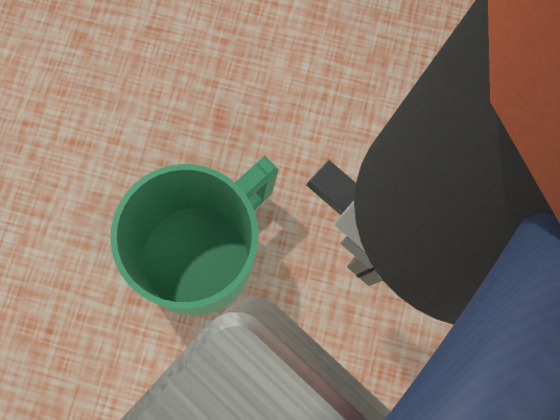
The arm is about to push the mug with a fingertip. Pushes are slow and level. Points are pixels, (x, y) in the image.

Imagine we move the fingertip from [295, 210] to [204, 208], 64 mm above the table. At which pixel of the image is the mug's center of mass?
[198, 244]

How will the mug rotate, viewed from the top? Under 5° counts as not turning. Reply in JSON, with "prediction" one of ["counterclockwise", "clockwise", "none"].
{"prediction": "counterclockwise"}
